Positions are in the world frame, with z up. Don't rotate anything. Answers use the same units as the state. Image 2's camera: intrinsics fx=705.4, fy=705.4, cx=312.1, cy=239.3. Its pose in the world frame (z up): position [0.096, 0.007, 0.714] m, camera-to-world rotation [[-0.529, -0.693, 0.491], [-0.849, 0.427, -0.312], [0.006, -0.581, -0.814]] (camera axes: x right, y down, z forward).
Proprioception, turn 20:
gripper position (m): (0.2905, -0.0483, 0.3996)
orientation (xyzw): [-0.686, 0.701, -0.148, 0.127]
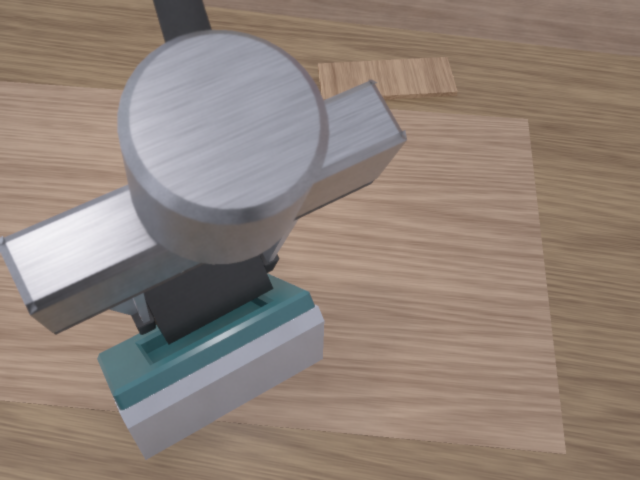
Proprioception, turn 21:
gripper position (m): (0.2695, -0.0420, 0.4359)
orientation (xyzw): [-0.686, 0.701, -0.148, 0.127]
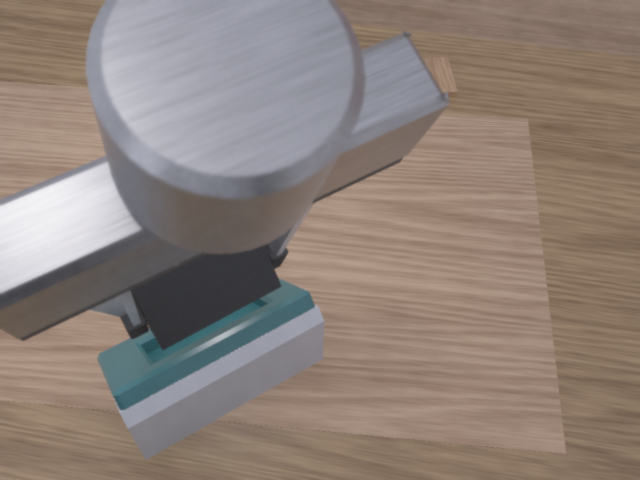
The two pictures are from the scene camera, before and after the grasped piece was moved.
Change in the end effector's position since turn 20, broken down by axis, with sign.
(-0.0210, 0.0063, 0.0363)

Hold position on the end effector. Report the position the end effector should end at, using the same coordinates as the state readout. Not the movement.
(0.2695, -0.0420, 0.4359)
